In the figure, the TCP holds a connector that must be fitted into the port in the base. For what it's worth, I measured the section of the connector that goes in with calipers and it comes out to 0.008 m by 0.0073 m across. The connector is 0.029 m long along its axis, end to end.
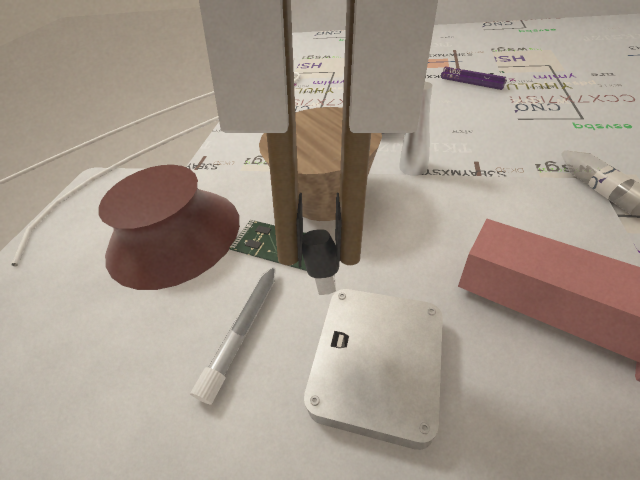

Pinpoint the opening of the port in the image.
x=340, y=340
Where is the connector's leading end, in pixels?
x=327, y=287
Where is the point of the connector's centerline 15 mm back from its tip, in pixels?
x=322, y=263
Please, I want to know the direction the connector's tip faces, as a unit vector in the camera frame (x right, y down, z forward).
[0.16, 0.73, 0.66]
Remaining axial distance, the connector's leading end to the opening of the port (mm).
35.6 mm
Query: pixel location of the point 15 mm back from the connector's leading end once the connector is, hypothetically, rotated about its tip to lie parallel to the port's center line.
x=324, y=266
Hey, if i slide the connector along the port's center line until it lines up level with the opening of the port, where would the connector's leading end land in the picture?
x=333, y=327
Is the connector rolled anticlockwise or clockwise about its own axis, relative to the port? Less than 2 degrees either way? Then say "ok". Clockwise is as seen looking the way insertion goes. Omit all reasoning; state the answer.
anticlockwise
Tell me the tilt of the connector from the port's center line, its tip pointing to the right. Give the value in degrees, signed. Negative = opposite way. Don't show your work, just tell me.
2.9
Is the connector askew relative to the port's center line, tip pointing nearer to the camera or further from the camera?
nearer
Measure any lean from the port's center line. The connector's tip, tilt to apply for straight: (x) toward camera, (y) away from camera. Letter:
y
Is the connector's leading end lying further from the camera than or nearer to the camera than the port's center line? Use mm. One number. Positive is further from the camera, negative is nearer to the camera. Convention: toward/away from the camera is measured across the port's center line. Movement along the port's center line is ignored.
7.3
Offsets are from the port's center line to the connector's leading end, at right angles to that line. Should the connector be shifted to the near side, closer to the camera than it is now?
Yes
